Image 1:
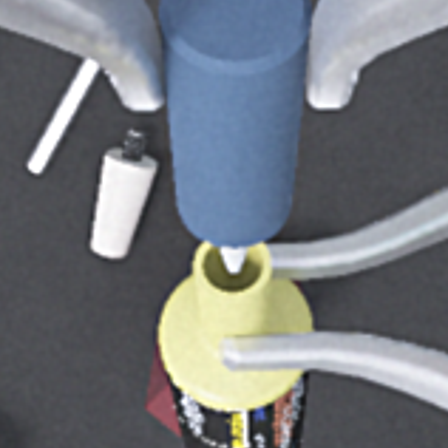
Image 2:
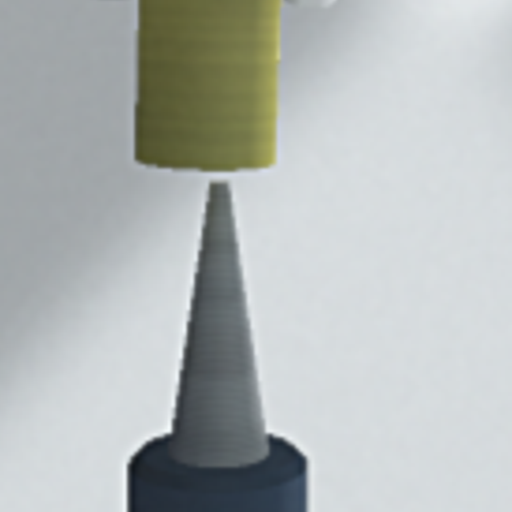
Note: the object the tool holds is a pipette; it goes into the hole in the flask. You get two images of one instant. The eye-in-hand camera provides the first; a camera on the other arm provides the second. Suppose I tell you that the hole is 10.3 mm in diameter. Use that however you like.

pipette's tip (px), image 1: (234,267)
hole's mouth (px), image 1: (232,264)
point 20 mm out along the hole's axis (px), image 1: (229,208)
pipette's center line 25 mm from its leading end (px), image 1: (234,198)
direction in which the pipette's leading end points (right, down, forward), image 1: [-0.06, 0.48, 0.88]
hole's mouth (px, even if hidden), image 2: (205,161)
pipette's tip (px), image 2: (219,182)
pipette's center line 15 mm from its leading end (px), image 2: (218,346)
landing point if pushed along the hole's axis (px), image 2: (220,161)
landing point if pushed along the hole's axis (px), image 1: (234,272)
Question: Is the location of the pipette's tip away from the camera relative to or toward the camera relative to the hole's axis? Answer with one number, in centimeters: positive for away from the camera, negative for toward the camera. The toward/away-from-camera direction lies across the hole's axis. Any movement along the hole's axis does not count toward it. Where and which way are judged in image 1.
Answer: -0.14
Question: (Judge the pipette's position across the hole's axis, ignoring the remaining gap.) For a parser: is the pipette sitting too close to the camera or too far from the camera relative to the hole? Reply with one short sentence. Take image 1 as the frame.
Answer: It is too close to the camera.
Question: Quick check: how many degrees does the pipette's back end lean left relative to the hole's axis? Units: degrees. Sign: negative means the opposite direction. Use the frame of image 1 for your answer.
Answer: -1
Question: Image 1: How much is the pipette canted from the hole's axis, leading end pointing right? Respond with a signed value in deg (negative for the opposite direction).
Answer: -1
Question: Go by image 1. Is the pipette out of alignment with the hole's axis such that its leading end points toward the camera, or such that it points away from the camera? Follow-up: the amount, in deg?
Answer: away, 1°
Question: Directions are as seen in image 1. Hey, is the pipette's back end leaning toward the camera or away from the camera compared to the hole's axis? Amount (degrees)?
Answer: toward, 1°
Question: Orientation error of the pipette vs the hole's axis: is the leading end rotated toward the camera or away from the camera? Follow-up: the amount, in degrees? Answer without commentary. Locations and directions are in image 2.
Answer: away, 1°
